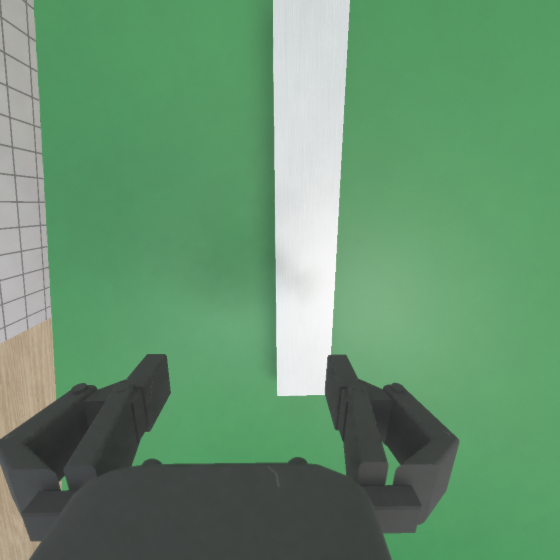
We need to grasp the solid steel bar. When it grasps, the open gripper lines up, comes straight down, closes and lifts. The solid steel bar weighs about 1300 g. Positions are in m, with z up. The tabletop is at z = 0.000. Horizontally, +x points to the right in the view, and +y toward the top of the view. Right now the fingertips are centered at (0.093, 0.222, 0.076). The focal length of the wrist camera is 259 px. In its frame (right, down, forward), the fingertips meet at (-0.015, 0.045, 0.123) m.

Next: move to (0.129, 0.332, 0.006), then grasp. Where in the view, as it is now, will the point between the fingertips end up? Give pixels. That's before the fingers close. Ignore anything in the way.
(310, 149)

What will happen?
It swings in the fingers, since they grip too far from its center of mass.

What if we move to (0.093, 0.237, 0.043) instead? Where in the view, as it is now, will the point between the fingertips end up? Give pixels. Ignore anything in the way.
(252, 315)
